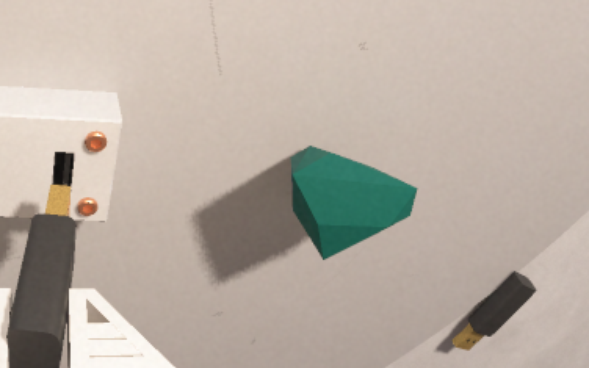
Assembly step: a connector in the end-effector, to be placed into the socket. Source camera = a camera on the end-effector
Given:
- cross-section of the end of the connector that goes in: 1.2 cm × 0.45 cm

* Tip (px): (60, 205)
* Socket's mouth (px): (62, 173)
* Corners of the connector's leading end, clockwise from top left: (50, 183), (71, 185), (69, 226), (49, 224)
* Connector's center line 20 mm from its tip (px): (48, 270)
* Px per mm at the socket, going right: 4.2
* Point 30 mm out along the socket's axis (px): (65, 262)
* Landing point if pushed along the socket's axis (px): (59, 175)

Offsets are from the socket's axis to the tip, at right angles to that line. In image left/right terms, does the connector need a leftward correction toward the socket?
No

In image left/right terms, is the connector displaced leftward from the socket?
Yes

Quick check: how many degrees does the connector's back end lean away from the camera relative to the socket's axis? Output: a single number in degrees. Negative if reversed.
+1

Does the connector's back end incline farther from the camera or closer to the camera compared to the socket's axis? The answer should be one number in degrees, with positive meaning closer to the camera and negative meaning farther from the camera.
-1

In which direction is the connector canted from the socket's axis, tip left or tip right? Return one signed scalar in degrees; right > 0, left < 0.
+7

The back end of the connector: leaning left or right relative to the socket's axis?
Left

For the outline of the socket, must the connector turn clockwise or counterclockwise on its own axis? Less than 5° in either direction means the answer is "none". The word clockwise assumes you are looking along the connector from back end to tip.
none

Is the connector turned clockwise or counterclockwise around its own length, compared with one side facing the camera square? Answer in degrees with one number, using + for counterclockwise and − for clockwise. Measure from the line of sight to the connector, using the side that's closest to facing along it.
+6
